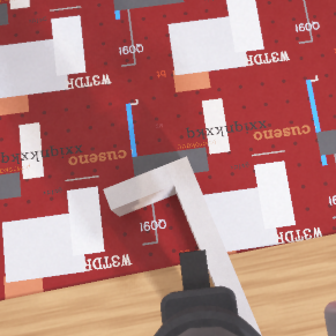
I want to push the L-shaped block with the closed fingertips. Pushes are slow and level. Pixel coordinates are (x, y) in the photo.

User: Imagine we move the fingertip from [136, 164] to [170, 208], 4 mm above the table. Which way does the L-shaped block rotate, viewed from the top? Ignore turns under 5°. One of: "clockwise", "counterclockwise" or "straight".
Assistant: straight
